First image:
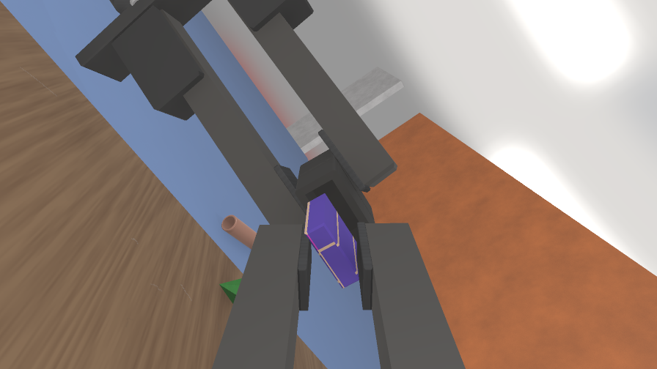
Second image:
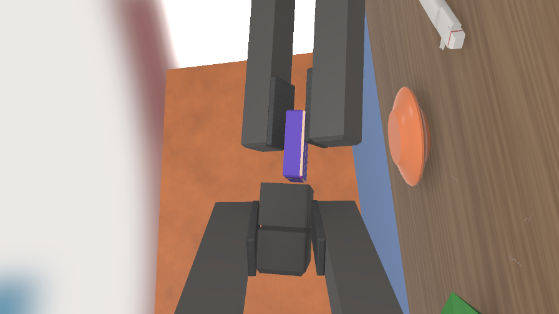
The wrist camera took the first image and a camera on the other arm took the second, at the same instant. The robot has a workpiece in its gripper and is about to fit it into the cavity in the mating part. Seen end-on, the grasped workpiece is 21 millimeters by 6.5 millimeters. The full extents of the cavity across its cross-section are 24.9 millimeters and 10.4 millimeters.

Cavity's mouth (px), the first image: (337, 216)
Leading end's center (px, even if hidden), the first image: (332, 222)
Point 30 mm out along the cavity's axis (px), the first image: (340, 263)
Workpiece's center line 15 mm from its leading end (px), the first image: (333, 244)
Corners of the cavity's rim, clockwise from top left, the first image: (304, 194), (332, 179), (369, 238), (343, 251)
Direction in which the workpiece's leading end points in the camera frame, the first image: [0.00, -0.35, 0.94]
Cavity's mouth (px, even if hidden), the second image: (289, 186)
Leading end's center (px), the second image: (295, 179)
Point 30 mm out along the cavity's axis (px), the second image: (294, 105)
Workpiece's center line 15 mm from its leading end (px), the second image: (297, 138)
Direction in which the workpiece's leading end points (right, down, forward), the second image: [-0.06, 0.99, -0.15]
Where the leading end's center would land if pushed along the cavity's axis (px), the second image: (295, 187)
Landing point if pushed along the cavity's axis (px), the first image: (332, 219)
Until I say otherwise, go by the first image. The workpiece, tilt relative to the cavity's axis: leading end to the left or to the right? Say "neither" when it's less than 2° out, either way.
neither
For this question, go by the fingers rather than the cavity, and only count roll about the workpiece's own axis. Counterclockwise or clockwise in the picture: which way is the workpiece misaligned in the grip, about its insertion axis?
counterclockwise
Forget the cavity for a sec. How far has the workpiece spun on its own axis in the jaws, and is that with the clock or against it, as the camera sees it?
30 degrees against the clock
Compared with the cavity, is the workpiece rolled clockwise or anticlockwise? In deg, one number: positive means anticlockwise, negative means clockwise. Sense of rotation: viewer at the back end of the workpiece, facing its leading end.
0
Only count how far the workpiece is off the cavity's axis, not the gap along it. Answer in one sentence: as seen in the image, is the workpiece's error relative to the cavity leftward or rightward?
Its error is leftward.
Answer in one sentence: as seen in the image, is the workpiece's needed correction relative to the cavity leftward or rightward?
Its needed correction is rightward.
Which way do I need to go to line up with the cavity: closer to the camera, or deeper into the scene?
Closer to the camera.
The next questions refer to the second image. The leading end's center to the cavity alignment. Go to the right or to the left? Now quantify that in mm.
1.9 mm left
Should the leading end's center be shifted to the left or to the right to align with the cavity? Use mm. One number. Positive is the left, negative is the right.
1.9
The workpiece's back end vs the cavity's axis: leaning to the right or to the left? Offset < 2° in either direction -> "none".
none
